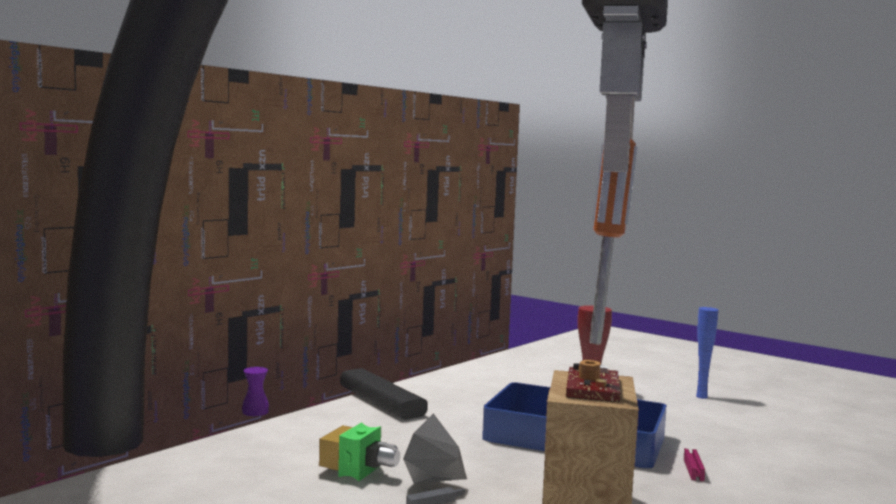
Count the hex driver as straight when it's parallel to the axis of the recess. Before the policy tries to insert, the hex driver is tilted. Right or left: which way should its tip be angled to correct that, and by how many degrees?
Right, 3 degrees
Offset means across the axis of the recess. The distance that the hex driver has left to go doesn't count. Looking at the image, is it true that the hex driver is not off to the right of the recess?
No
